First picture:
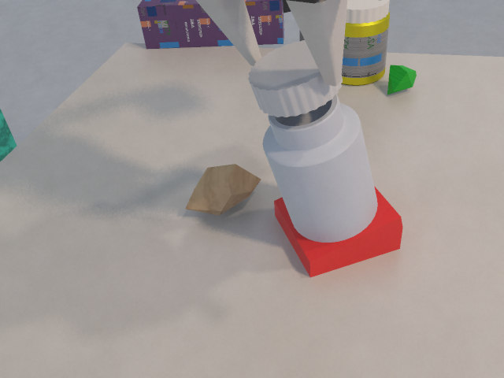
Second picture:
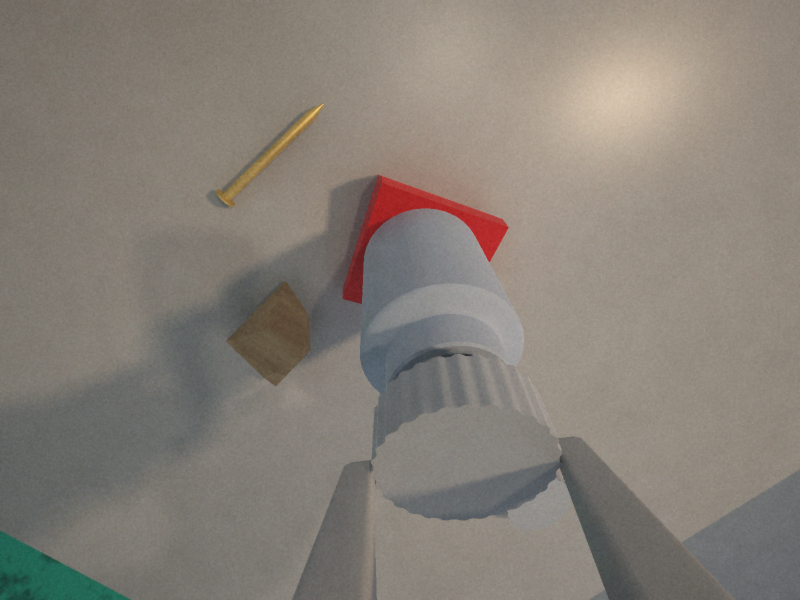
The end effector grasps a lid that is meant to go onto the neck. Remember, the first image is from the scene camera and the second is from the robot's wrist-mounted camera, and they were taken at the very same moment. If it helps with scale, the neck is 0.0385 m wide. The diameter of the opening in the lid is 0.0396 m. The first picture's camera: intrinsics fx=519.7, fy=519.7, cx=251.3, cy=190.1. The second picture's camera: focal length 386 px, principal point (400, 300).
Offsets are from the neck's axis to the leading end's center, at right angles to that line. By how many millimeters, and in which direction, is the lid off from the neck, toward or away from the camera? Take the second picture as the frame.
1.3 mm toward the camera
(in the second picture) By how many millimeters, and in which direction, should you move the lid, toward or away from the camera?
1.3 mm away from the camera
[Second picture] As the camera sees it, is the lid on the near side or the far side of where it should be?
the near side
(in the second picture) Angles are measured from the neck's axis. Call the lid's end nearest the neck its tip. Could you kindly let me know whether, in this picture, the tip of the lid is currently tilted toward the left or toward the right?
The tip is tilted toward the right.
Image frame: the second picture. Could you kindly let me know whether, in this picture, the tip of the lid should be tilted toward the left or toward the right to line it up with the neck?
The tip should be tilted toward the left.
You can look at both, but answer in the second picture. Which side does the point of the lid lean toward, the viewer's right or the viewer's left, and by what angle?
The viewer's right, 2°
